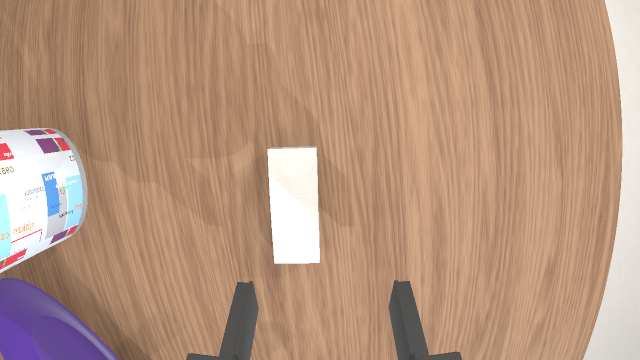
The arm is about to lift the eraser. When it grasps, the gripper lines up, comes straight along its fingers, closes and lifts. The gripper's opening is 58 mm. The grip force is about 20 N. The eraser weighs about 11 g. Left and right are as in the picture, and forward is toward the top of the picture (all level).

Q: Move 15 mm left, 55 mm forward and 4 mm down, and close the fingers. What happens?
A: The fingers miss it, and close on air.

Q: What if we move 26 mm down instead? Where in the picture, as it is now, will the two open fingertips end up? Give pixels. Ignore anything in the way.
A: [265, 270] and [381, 269]

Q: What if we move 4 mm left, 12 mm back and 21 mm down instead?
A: [258, 294] and [374, 294]

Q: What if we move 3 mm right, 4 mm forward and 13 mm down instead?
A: [267, 274] and [393, 273]

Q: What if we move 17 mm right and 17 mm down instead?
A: [298, 278] and [417, 274]

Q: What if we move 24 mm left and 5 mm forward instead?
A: [202, 281] and [335, 285]
